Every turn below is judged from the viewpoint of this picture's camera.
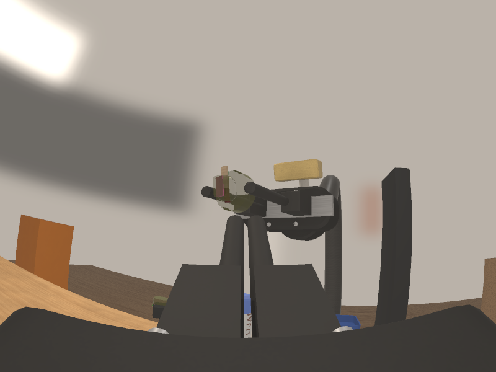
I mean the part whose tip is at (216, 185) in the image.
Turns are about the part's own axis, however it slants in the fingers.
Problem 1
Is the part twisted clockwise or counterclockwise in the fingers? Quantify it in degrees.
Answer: 8° counterclockwise
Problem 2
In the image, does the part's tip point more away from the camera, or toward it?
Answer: toward
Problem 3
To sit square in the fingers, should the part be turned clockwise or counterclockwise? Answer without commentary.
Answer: clockwise
